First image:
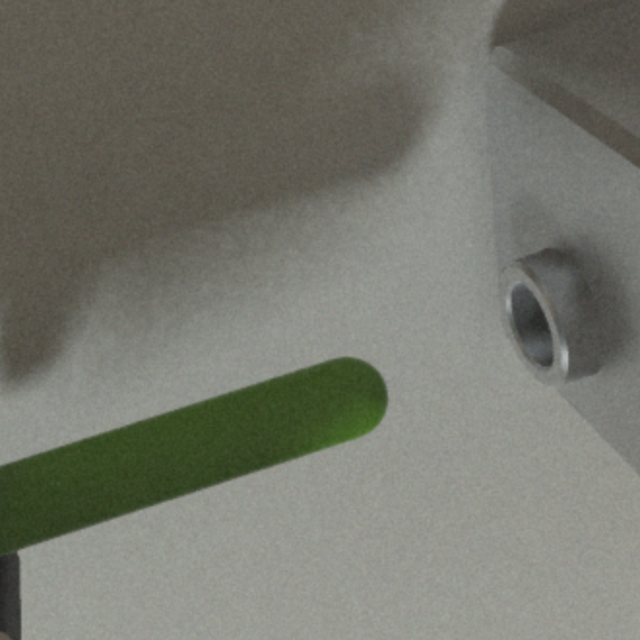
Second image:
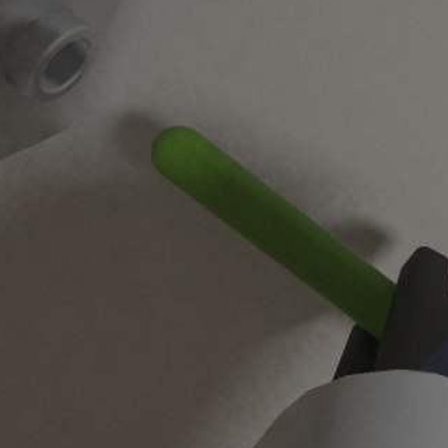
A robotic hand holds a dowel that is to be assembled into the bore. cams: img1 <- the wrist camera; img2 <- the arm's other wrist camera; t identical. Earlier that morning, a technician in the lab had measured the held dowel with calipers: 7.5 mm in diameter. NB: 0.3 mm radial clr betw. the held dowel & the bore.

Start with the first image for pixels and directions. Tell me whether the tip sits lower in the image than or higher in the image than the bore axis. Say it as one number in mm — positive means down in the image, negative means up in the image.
+1
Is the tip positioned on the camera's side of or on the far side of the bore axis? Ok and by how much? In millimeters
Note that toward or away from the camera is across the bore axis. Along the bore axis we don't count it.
1 mm to the camera's side
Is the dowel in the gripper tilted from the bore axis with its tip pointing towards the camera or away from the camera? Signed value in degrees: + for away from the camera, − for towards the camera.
+1
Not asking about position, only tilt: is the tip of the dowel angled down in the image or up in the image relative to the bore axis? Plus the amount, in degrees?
2 deg down
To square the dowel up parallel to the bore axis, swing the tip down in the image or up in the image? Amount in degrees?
2 deg up
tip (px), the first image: (384, 386)
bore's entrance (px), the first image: (529, 326)
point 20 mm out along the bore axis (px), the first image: (326, 401)
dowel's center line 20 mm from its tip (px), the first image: (172, 454)
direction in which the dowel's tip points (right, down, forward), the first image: [0.95, -0.30, 0.12]
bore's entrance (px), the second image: (67, 65)
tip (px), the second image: (158, 136)
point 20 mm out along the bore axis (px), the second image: (195, 158)
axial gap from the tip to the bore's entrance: 15 mm
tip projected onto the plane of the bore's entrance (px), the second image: (62, 67)
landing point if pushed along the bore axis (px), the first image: (533, 330)
